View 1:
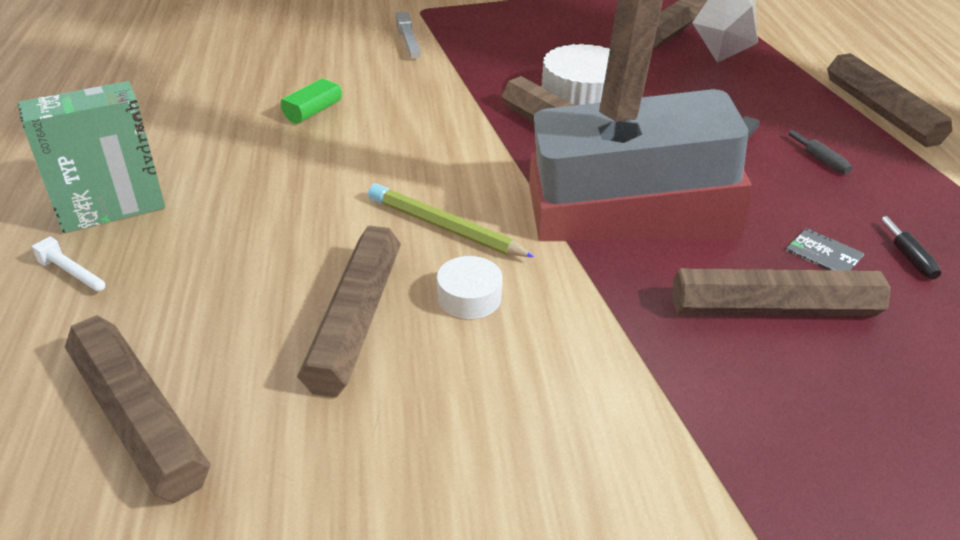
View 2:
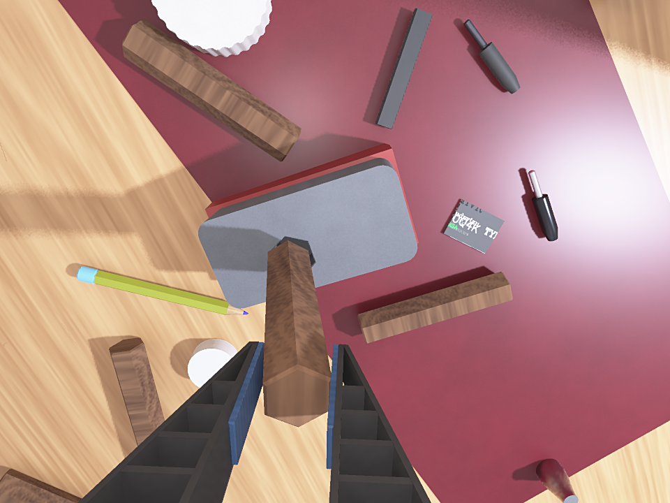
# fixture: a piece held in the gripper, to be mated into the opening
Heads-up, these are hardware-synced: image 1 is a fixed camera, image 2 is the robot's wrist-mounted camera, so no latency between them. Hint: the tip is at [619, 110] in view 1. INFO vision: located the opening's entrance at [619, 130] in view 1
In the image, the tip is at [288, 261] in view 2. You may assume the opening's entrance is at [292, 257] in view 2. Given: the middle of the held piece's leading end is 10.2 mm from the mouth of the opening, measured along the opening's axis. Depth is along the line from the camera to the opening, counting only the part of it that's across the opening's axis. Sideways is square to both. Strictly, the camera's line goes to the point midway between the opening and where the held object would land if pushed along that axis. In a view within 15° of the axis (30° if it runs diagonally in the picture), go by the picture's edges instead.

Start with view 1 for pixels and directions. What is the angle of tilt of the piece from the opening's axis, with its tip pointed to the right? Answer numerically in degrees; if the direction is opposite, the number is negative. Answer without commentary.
-9
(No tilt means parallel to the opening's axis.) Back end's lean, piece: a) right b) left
a
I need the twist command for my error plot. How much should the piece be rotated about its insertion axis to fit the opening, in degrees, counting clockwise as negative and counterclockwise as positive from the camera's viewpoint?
19°
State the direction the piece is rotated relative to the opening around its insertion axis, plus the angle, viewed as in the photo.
clockwise, 19°
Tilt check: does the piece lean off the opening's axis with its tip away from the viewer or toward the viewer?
Away
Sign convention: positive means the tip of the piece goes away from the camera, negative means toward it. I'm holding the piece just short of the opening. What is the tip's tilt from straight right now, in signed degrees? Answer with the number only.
4
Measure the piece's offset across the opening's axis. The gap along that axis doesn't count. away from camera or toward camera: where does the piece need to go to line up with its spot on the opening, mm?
toward camera, 2.0 mm
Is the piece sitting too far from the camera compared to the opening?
Yes
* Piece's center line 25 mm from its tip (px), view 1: [627, 67]
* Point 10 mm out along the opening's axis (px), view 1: [619, 113]
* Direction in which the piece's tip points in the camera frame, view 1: [-0.04, 0.70, 0.71]
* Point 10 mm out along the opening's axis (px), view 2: [289, 264]
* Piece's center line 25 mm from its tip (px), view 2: [289, 284]
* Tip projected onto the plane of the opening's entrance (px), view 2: [291, 254]
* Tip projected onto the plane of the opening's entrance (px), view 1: [619, 128]
